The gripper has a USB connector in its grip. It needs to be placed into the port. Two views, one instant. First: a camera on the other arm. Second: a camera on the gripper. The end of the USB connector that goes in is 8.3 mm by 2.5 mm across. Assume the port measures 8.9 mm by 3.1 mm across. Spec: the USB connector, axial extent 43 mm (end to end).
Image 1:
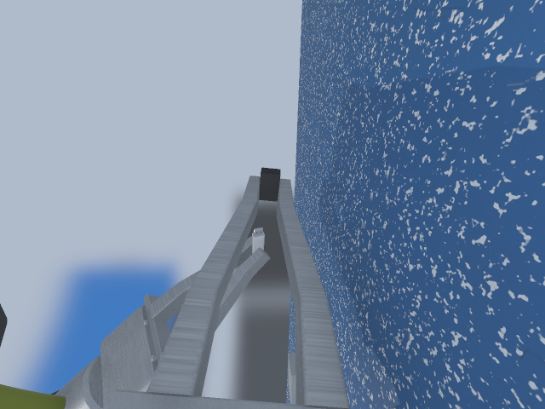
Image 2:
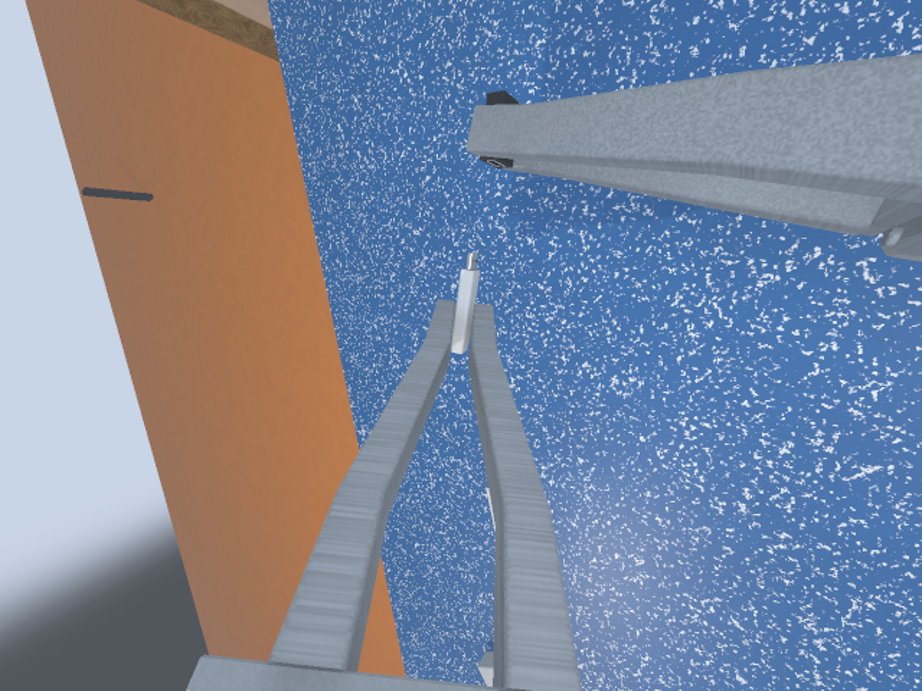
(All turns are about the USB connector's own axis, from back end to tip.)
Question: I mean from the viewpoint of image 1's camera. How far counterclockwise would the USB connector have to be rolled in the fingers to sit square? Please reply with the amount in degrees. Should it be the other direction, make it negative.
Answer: 17
